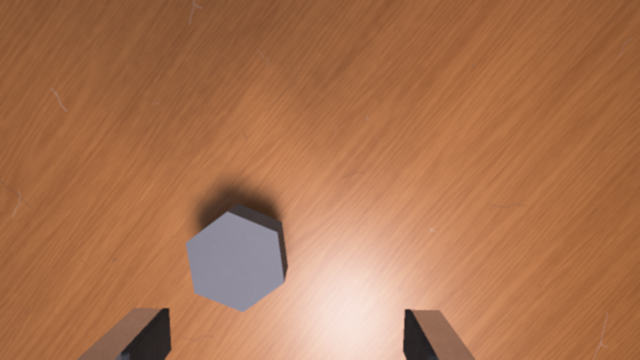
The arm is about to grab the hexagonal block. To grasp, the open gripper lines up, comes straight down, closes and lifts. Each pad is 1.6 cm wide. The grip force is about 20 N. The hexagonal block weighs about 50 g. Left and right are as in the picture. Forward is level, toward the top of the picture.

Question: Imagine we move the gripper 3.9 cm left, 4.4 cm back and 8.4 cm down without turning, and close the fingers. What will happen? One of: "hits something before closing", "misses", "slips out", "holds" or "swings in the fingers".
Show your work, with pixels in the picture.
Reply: Open fingertips: [176, 314] and [304, 315]
Their height above the table: 0.7 cm
Way in: clear.
Between the pads: nothing. They close 0.3 cm to the side of it.
Answer: misses
